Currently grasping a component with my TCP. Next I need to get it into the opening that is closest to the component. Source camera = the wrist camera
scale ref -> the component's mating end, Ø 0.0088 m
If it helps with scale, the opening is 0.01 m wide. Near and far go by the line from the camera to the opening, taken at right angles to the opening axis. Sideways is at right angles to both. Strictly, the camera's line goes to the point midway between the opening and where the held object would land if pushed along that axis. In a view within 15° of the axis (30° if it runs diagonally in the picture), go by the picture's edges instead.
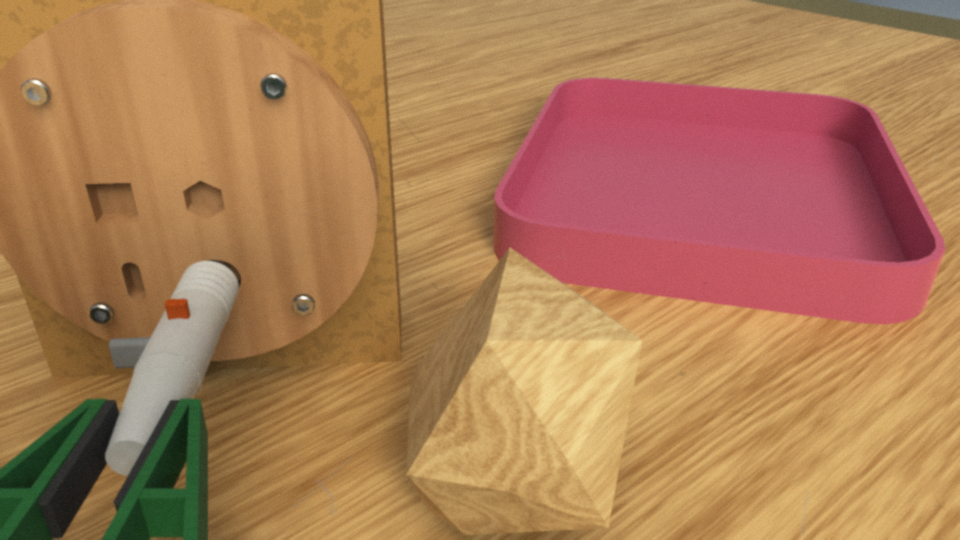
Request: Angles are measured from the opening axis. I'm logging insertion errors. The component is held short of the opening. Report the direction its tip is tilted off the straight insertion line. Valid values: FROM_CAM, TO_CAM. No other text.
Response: FROM_CAM
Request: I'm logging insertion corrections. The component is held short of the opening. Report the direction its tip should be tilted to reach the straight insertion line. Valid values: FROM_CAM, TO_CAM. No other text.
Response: TO_CAM
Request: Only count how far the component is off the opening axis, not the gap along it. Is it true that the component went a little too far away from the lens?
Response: No
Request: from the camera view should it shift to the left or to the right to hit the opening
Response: to the right
